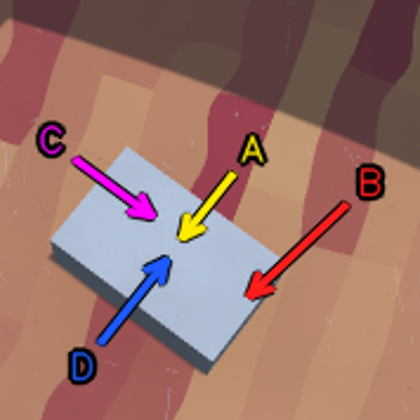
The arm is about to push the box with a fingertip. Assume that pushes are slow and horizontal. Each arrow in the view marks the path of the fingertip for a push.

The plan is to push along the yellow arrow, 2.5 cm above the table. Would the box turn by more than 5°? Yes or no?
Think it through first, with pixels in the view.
The push goes from [232, 175] to [182, 237].
In the view, it goes mostly down.
The center of mass is at [167, 262]. Projected to the push's height, it's at [168, 255].
The push's line passes through the center of mass.
Pushing down, through the center of mass, slides it with almost no turn.
Answer: No
